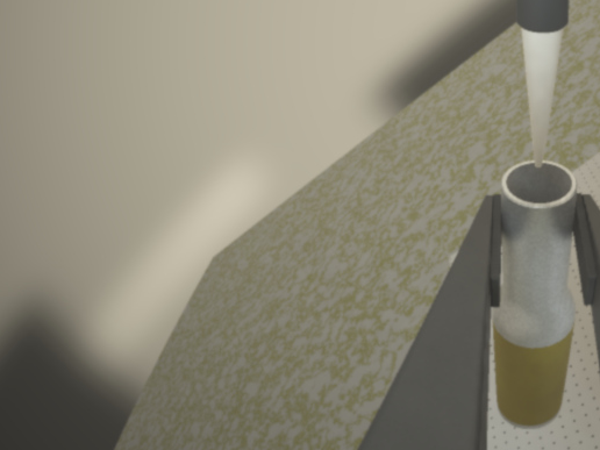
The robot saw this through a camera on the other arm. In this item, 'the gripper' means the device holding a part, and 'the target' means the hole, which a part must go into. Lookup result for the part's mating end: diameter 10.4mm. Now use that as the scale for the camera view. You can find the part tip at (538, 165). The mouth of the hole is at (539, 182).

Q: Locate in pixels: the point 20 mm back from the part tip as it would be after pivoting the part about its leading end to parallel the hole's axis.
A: (540, 104)
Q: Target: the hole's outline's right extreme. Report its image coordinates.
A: (572, 182)
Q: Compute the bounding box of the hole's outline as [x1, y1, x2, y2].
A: [506, 162, 572, 203]
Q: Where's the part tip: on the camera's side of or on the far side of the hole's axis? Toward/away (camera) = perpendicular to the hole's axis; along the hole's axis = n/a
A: Far side
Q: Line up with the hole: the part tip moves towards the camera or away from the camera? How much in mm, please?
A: 7.0 mm towards
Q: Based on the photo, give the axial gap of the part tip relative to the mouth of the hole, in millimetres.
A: 0.5
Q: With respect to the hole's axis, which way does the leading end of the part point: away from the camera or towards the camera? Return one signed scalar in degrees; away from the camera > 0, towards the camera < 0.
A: 0
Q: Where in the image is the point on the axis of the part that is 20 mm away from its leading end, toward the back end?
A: (540, 104)
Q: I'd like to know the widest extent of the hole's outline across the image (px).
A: 66
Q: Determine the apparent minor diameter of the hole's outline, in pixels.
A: 41
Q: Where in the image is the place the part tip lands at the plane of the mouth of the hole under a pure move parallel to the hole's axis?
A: (538, 166)
